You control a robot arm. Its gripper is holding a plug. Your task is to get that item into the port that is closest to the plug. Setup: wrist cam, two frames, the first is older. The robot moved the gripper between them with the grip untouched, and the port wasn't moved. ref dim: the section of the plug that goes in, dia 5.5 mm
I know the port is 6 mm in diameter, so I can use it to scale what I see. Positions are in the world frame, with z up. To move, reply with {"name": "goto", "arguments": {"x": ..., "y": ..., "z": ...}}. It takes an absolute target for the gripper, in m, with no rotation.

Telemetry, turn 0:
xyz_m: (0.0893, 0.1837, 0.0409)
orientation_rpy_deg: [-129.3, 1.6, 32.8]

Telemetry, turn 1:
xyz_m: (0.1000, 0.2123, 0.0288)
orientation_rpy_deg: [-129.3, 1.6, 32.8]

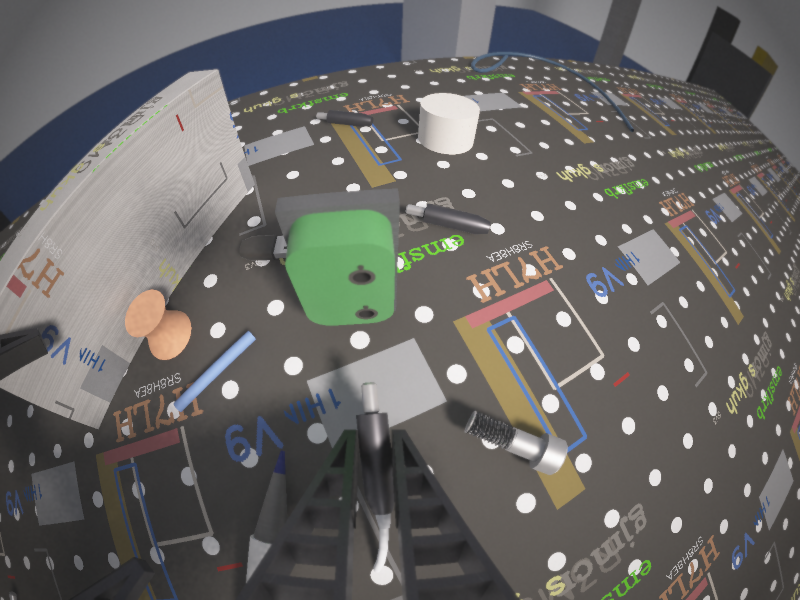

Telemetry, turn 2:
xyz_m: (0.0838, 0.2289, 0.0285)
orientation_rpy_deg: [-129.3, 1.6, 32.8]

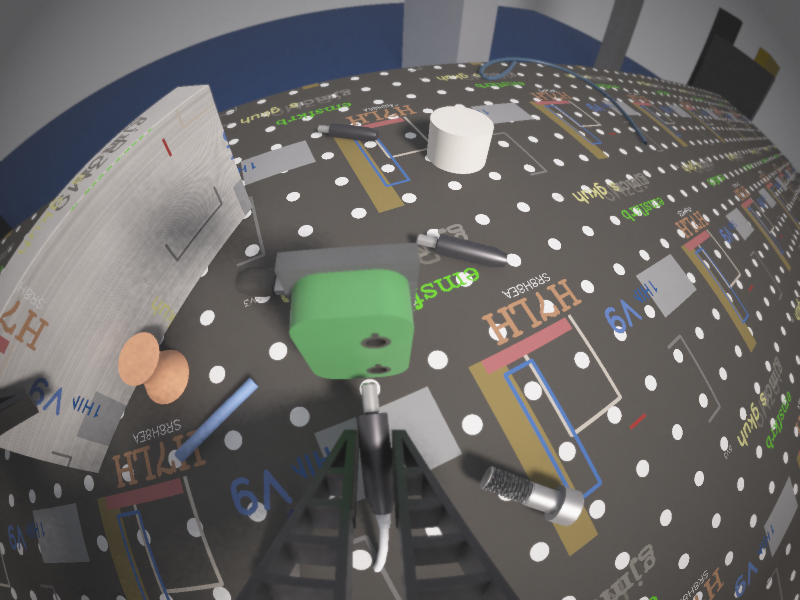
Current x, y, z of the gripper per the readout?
(0.0838, 0.2289, 0.0285)
